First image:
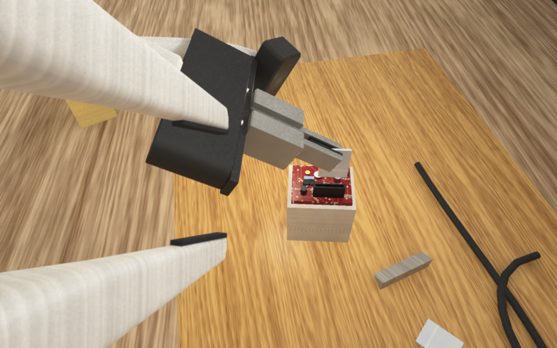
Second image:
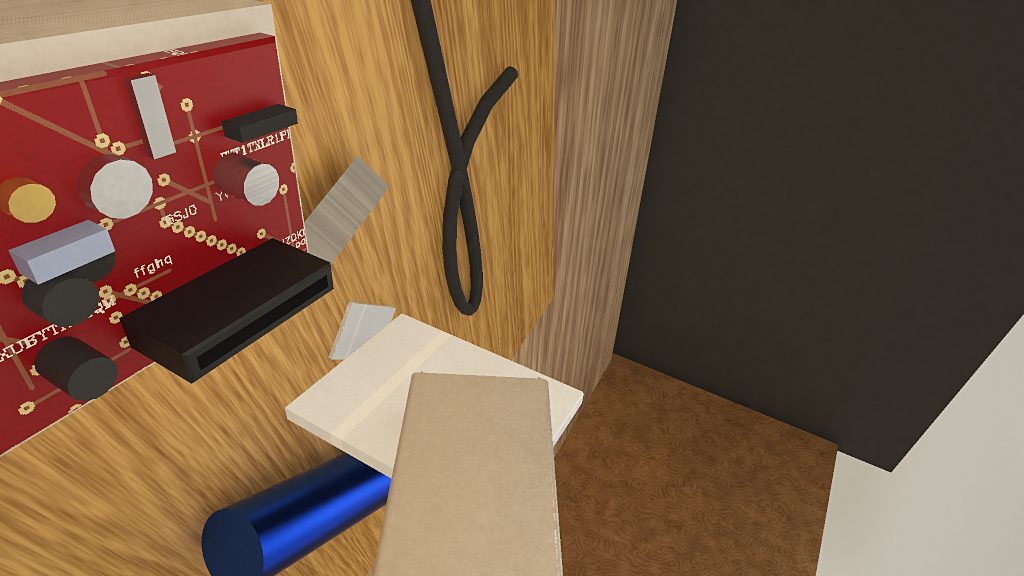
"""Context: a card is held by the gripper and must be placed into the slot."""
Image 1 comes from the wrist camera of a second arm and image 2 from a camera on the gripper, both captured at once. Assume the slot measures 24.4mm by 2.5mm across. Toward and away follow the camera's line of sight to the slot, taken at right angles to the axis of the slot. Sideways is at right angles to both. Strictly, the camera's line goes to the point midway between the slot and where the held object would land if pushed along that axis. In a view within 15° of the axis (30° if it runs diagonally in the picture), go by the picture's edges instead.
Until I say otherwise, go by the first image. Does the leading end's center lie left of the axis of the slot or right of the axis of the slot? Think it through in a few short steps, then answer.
Leading end at (332, 176), slot at (329, 185)
Gap along the axis ≈ 14.8 mm
Pushed straight in, it lands at (330, 187)
Its miss has a component of 1.3 px right
Scale that way ≈ 1.17 px/mm
Offset = 1.3 / 1.17 = 1.1 mm
=> right
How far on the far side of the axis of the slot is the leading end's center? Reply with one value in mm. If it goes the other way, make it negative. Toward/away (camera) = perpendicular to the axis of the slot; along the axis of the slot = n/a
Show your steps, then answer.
The first image: leading end at (332, 176), slot at (329, 185)
The second image: leading end at (349, 360), slot at (269, 318)
Let g be the gap along the axis, d the offset away from the first image's camera, and s the offset to the right in the first image
s ≈ 1.1 mm
In the first image it looks 8.0 mm out along the axis: 0.63 g + 0.78 d = 8.0
In the second image it looks 12.4 mm out along the axis: 0.76 g - 0.46 d + 0.47 s = 12.4
Solving: g = 14.7 mm, d = -1.6 mm
=> -1.6
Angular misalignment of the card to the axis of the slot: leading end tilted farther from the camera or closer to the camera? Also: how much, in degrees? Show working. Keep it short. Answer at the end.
Leading end at (332, 176)
30 mm back along its center line: (336, 151)
If it were straight, that would be at (336, 151)
The difference has a component of 0.3 px farther from the camera
At about 0.94 px/mm, that's 0.3 / 0.94 = 0.3 mm
Its tail end leans asin(0.3 / 30) = 1° that way, so its leading end points closer to the camera
=> closer, 1°
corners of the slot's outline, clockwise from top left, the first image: (315, 184), (343, 185), (343, 187), (315, 186)
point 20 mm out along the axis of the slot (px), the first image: (331, 170)
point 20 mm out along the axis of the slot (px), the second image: (372, 369)
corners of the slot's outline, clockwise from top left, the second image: (196, 357), (326, 274), (328, 286), (200, 370)
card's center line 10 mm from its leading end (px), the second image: (404, 387)
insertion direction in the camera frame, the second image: [-0.87, -0.33, 0.37]
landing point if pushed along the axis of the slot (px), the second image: (276, 323)
